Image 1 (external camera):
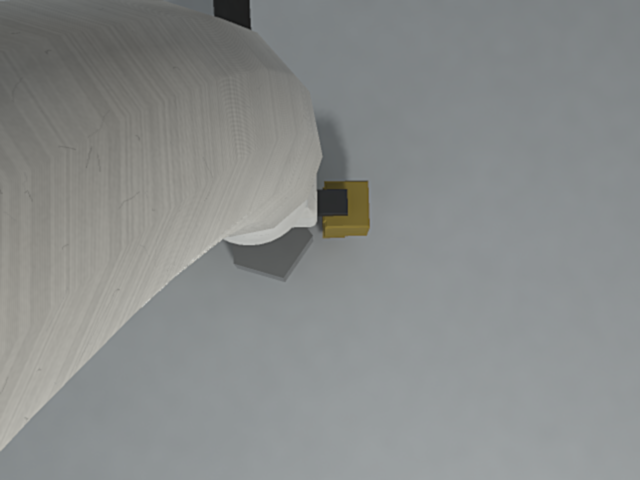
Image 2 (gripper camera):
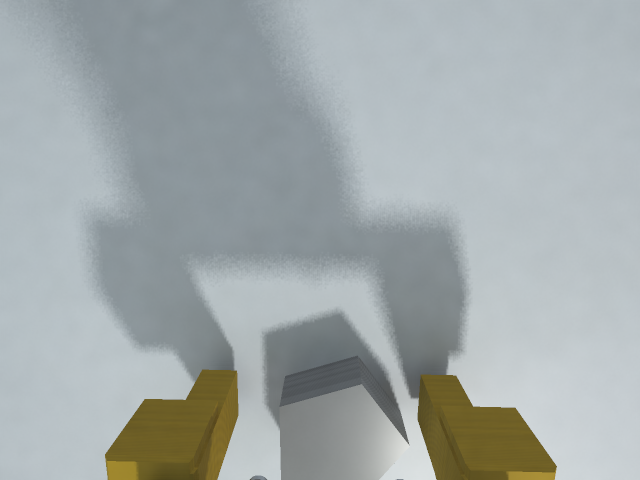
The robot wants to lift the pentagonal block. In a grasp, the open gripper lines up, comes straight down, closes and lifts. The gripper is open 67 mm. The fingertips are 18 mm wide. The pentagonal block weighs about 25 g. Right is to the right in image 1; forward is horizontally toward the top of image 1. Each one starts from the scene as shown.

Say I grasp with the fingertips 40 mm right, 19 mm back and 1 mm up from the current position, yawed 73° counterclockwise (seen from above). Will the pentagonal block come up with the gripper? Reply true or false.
false

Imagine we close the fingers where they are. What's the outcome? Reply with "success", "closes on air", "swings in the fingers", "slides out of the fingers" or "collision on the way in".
success

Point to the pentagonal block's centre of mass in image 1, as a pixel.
(270, 239)

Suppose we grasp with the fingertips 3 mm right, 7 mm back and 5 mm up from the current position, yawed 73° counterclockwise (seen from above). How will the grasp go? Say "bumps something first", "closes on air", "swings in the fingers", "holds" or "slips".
holds

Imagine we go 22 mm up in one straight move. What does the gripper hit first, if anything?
Nothing

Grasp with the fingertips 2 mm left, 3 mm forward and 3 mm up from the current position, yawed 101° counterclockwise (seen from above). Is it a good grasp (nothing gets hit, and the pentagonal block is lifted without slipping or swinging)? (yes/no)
no
